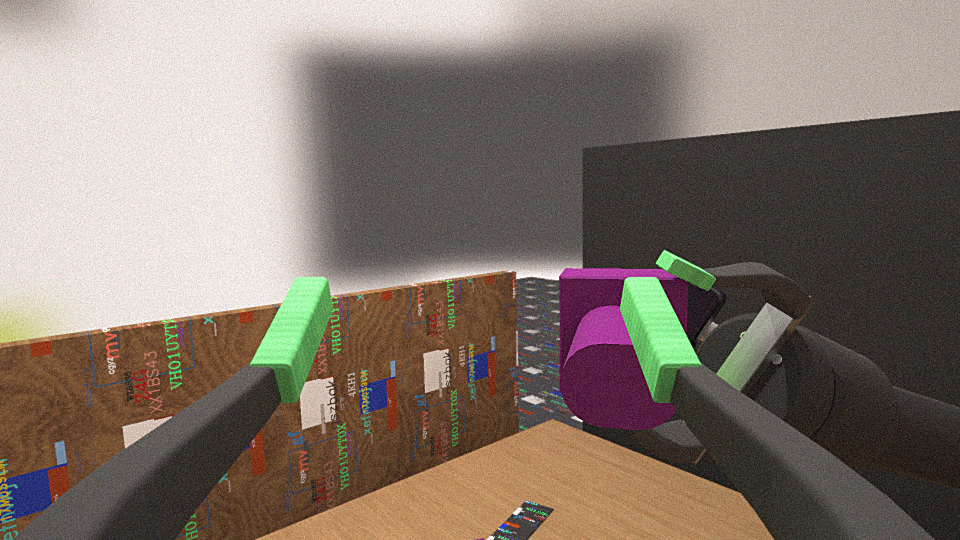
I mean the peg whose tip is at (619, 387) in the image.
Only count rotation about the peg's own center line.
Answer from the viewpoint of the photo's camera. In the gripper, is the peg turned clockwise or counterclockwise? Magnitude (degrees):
counterclockwise, 30°

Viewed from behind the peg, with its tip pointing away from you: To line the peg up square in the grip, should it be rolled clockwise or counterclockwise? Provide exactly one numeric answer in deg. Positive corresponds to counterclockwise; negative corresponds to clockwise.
+30
